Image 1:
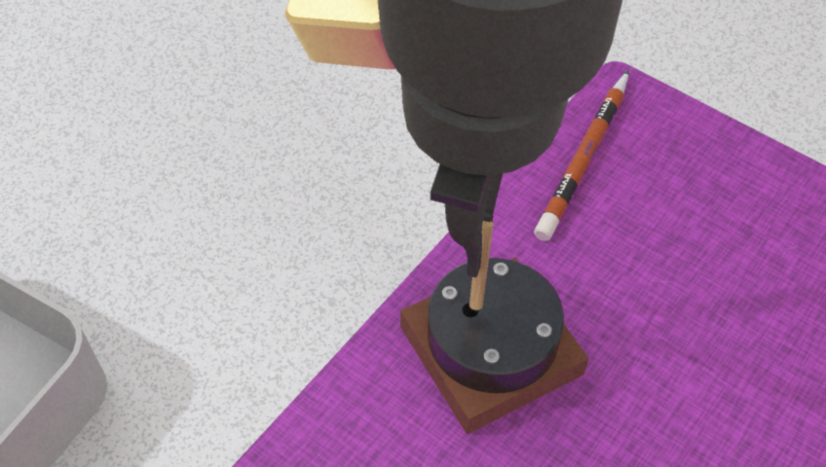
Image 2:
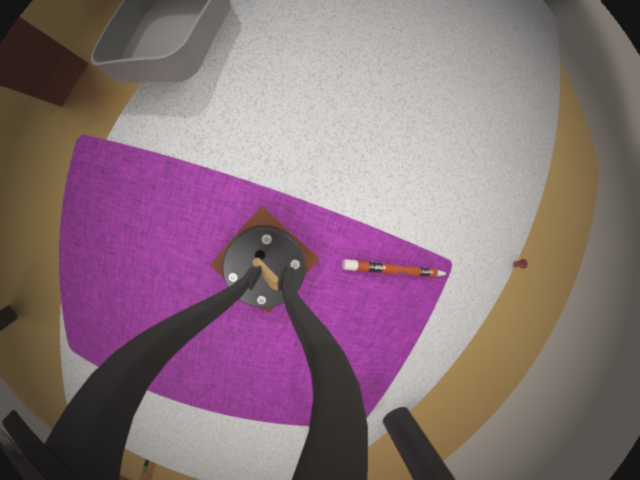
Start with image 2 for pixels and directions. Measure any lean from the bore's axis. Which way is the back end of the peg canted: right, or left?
It's canted right.
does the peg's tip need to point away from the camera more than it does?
no
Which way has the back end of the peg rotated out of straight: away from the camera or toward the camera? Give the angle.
Toward the camera, 5°
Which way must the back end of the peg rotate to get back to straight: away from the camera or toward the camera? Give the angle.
Away from the camera, 5°
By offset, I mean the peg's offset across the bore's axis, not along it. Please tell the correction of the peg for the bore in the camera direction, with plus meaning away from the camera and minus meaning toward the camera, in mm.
-3 mm
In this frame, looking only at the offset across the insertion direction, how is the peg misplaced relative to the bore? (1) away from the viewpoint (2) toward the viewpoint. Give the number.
1
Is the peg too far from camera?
Yes
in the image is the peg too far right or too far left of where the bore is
too far left
